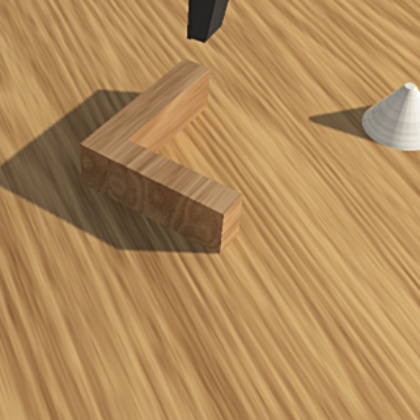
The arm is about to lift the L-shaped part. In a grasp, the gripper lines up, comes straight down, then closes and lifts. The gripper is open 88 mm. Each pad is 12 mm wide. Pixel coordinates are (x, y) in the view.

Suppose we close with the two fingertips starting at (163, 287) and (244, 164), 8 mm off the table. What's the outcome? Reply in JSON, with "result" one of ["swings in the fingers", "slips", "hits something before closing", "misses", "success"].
{"result": "success"}
